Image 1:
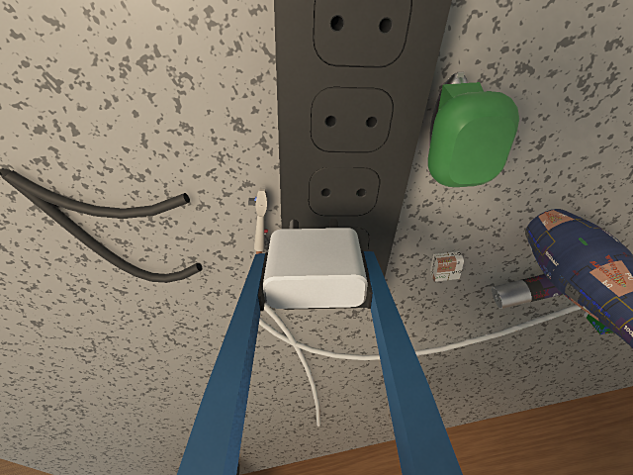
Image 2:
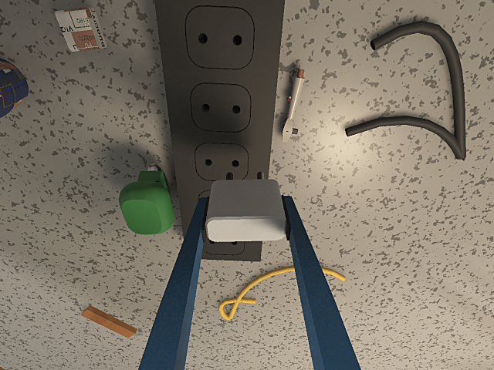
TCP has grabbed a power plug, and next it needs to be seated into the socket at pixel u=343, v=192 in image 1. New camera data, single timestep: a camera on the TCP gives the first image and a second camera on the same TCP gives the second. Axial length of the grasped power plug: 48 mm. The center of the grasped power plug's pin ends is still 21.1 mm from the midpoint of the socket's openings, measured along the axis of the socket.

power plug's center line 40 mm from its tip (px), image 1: (315, 278)

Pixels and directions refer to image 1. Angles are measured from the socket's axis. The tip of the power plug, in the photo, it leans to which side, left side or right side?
right

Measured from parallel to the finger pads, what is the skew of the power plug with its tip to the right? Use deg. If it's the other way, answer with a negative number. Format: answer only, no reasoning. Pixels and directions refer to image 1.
0
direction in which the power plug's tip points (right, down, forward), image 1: [-0.02, -0.57, 0.82]
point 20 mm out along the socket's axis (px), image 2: (218, 177)
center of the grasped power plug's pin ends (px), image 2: (245, 174)
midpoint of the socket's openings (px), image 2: (221, 163)
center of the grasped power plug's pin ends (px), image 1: (313, 222)

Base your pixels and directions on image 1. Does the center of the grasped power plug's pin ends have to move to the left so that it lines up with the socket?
no

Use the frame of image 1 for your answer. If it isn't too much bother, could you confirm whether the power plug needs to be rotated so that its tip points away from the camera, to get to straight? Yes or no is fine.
No
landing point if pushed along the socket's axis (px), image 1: (311, 198)
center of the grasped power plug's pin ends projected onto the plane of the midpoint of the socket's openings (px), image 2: (245, 159)
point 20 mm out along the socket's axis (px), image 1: (348, 214)

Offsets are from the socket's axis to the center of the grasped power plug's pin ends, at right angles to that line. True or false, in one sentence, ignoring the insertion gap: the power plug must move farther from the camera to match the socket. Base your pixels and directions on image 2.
True, it must move farther from the camera.

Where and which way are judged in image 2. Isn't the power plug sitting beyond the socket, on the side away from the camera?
No
